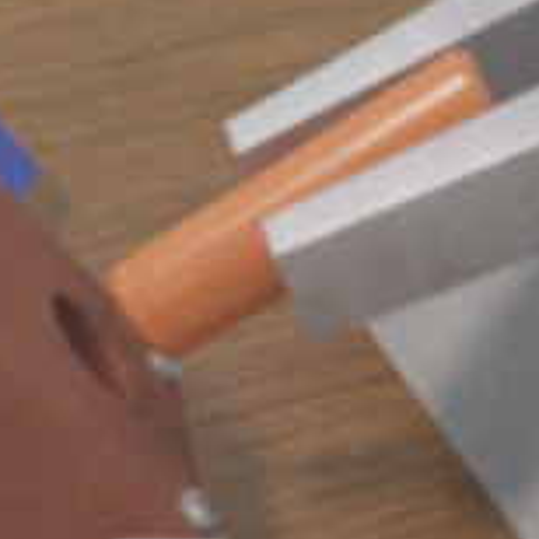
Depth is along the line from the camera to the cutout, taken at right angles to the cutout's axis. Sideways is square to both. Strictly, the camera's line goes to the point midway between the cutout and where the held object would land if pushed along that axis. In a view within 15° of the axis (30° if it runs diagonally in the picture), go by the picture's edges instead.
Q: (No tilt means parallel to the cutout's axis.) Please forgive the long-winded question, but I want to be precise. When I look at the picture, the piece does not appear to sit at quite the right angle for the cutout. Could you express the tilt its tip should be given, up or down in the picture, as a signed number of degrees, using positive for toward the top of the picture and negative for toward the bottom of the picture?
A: -3°
